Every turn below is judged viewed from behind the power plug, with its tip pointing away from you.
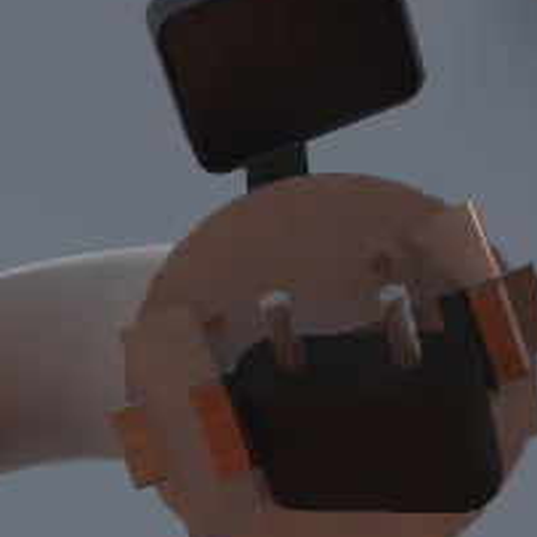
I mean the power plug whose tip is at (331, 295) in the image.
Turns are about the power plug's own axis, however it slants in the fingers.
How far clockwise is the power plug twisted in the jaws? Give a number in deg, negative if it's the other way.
-27
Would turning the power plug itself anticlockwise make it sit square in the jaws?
No
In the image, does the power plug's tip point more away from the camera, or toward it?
Toward
